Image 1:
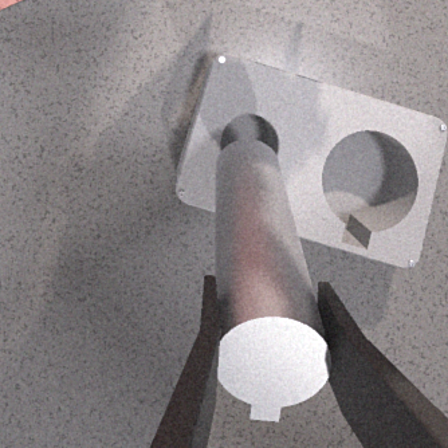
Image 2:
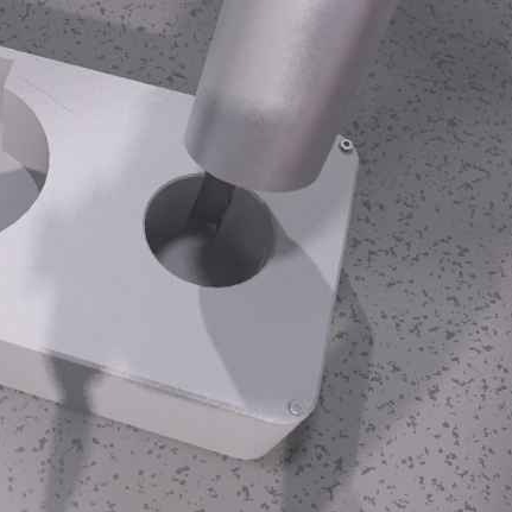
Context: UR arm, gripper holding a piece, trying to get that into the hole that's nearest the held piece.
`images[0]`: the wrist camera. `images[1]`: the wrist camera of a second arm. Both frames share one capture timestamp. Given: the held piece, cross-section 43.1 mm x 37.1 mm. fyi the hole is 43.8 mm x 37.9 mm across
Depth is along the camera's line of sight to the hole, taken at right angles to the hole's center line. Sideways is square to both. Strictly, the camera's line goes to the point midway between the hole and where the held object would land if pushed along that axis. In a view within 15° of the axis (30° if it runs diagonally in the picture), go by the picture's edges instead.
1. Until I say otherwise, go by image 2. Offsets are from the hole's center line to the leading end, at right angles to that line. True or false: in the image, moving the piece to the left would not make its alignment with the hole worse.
True
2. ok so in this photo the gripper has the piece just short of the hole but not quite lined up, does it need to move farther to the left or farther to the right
farther to the left
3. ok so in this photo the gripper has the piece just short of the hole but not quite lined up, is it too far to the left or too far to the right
too far to the right
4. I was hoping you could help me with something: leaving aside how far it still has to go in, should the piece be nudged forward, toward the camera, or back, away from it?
forward
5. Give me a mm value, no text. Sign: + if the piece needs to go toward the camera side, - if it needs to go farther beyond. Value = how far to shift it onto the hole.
10.6
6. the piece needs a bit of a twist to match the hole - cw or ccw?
cw
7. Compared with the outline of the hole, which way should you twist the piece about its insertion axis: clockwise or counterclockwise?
Twist it clockwise.
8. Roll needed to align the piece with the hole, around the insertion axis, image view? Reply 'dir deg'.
cw 13
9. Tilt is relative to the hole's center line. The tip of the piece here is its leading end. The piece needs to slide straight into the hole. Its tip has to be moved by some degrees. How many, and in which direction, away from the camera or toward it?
20 degrees, away from the camera.
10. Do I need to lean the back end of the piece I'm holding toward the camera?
Yes.
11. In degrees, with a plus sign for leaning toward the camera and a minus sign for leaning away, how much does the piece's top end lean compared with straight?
-20°
